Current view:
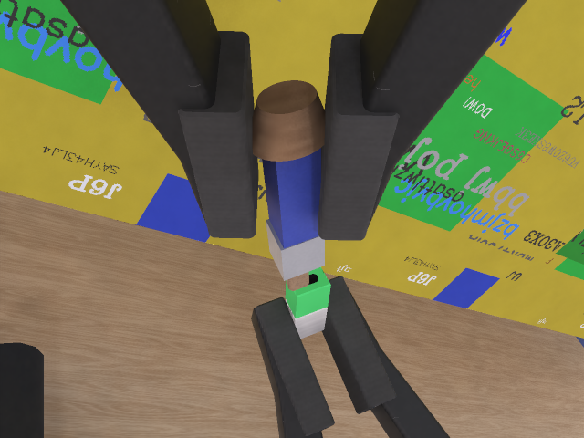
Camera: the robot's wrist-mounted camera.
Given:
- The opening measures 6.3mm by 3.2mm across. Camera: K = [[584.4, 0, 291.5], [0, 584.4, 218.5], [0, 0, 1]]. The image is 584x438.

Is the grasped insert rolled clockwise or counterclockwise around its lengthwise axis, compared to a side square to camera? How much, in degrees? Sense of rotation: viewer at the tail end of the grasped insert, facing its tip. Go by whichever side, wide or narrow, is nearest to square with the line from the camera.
Counterclockwise, 20 degrees
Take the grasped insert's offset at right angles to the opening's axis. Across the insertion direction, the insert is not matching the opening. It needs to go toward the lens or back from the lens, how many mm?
Back from the lens, 13 mm.
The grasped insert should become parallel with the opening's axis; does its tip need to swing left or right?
Left
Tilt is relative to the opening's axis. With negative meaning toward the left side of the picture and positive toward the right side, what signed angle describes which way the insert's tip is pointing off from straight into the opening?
+4°
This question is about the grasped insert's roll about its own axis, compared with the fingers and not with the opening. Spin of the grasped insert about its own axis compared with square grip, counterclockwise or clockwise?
Counterclockwise
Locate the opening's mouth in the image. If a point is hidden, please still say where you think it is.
[308, 280]
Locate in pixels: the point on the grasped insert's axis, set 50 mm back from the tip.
[290, 151]
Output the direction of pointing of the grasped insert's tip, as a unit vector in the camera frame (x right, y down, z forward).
[0.04, 0.61, 0.79]
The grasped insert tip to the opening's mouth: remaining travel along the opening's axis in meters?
0.018 m
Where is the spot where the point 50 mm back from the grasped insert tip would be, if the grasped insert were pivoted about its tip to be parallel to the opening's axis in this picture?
[308, 149]
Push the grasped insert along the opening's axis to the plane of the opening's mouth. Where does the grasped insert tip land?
[296, 318]
